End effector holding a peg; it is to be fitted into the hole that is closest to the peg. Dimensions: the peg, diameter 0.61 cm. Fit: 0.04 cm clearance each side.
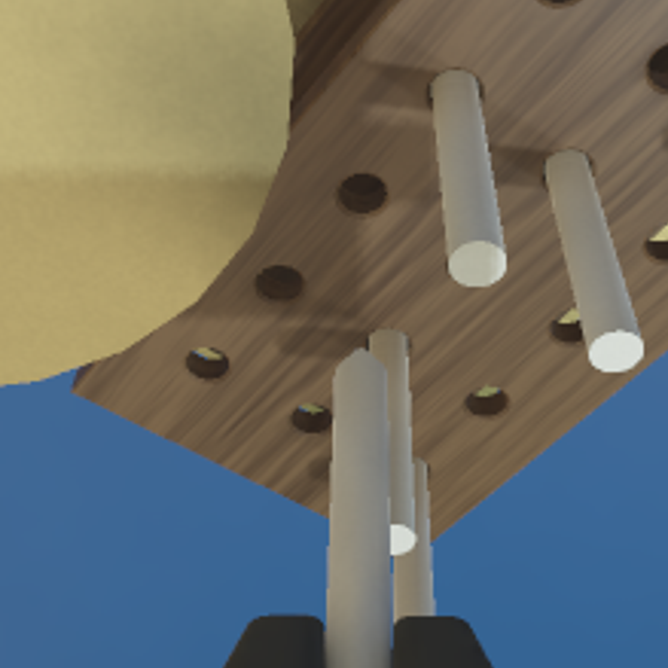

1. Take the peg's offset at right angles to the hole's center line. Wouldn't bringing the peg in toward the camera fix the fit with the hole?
Yes

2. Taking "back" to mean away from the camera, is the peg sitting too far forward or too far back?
too far back

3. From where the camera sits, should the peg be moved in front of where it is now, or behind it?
in front
